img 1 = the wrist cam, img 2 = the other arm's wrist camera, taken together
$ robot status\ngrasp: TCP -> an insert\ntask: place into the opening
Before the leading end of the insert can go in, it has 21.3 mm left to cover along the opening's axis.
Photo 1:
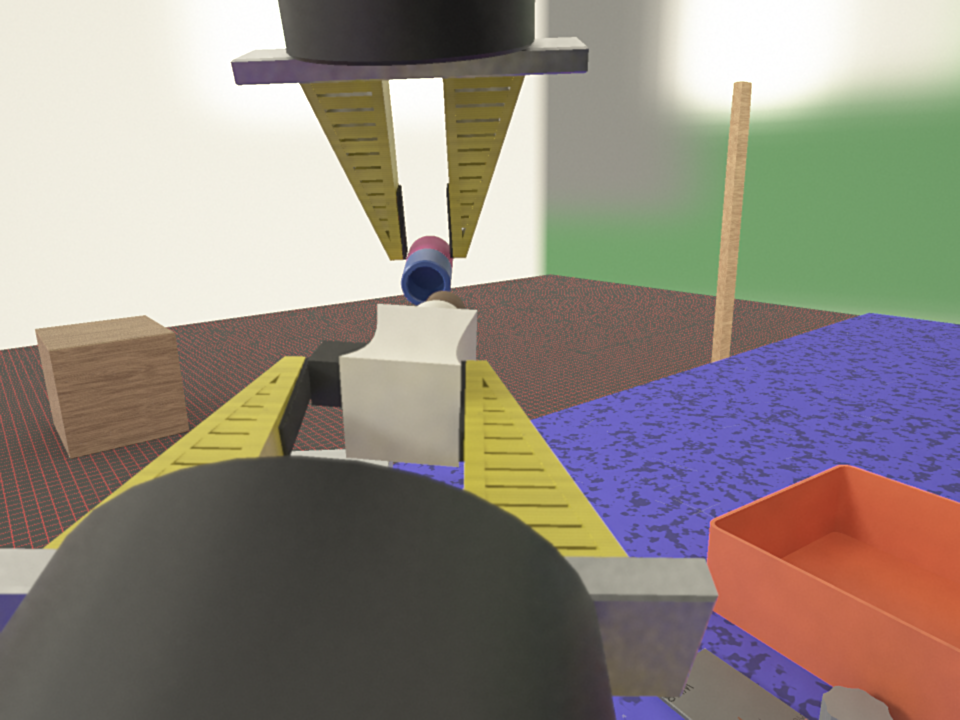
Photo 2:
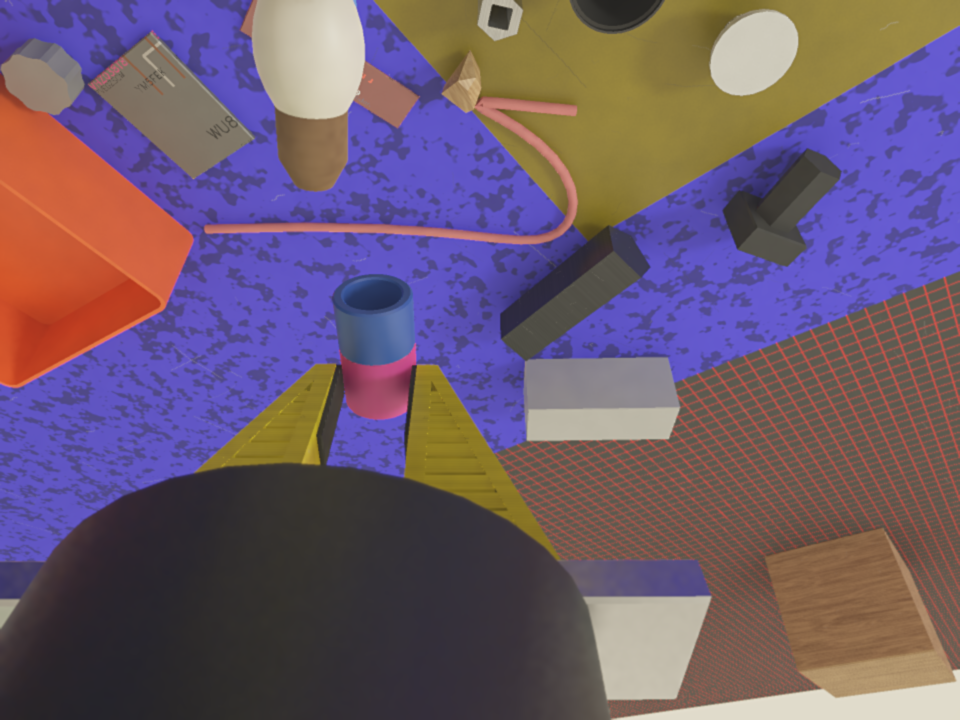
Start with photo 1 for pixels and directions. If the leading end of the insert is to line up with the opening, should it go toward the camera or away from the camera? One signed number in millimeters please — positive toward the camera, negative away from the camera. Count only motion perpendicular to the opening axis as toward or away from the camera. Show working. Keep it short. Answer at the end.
Photo 1: tip at x=447, y=305, opening at x=425, y=284
Photo 2: tip at x=314, y=182, opening at x=372, y=293
Let g be the gap along the axis, d the offset away from photo 1's camera, and s the offset to the right in photo 1
s ≈ 6.3 mm
In photo 1 it looks 3.9 mm out along the axis: 0.36 g + 0.93 d - 0.04 s = 3.9
In photo 2 it looks 17.3 mm out along the axis: 0.85 g + 0.5 d + 0.18 s = 17.3
Solving: g = 21.2 mm, d = -3.8 mm
Final answer: -3.8
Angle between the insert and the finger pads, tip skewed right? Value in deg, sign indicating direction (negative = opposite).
6
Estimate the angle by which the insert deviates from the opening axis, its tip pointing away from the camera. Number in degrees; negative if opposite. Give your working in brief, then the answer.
Tip at x=447, y=305
50 mm back along its center line: x=406, y=401
If it were straight, that would be at x=437, y=413
The difference has a component of 7.2 px toward the camera
At about 4.79 px/mm, that's 7.2 / 4.79 = 1.5 mm
Its rear end leans asin(1.5 / 50) = 2° that way, so its tip points away from the camera
Final answer: 2
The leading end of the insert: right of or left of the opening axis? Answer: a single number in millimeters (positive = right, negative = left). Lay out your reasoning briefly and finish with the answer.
Tip at x=447, y=305, opening at x=425, y=284
Gap along the axis ≈ 21.3 mm
Pushed straight in, it lands at x=450, y=275
Its miss has a component of 22.9 px right
Scale that way ≈ 3.62 px/mm
Offset = 22.9 / 3.62 = 6.3 mm
Final answer: 6.3
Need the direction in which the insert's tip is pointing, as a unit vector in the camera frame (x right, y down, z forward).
[0.10, -0.42, 0.90]
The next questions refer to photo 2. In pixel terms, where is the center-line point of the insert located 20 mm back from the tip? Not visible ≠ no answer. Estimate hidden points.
x=309, y=42
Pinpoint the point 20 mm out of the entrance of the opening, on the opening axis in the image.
x=362, y=184
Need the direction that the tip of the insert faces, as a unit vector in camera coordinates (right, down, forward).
[-0.13, 0.75, 0.65]
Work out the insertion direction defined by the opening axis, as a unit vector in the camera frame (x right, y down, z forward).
[-0.02, 0.79, 0.62]
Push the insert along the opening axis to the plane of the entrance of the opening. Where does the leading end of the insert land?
x=330, y=300
